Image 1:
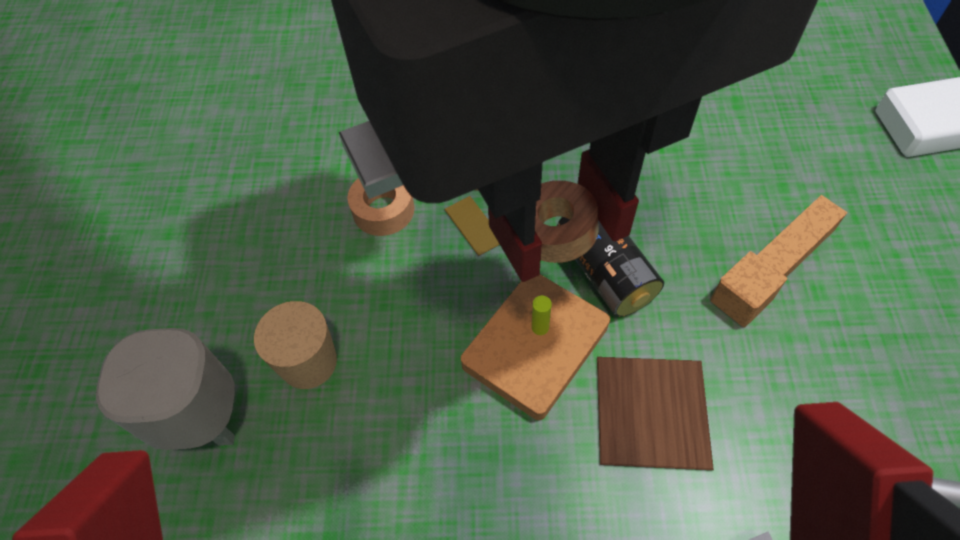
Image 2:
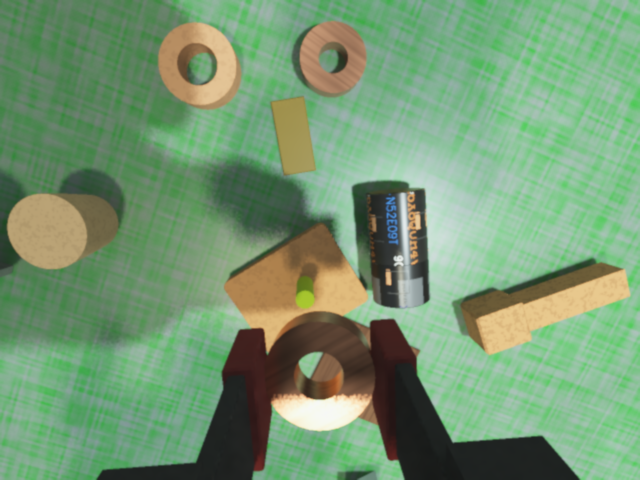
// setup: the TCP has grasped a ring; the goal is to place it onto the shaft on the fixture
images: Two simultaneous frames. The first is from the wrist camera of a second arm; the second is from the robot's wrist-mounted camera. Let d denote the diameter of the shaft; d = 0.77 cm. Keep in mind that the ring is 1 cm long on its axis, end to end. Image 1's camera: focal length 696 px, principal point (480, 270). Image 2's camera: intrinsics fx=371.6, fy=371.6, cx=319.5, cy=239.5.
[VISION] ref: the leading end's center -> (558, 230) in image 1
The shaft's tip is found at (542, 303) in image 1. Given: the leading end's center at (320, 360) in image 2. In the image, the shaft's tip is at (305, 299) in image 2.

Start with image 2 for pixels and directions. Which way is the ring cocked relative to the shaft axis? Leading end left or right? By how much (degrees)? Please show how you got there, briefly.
Leading end at (320, 360)
10 mm back along its center line: (318, 375)
If it were straight, that would be at (322, 379)
The difference has a component of 3.5 px left
At about 3.99 px/mm, that's 3.5 / 3.99 = 0.9 mm
Its tail end leans asin(0.9 / 10) = 5° that way, so its leading end points right
=> right, 5 degrees
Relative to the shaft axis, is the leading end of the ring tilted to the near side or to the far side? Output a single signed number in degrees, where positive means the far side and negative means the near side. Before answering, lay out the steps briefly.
If it were straight, the ring would be seen about 28° from end-on
It's seen about 22° from end-on
Its tail end leans 28 - 22 = 6° to the near side, so its leading end points to the far side
=> 6
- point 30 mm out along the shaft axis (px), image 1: (545, 265)
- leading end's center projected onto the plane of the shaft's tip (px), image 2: (315, 298)
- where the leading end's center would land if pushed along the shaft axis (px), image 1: (551, 299)
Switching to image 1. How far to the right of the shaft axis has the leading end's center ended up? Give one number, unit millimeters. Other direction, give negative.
3.5
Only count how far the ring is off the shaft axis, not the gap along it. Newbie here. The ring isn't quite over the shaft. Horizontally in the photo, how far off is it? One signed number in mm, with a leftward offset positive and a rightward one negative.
-3.5 mm
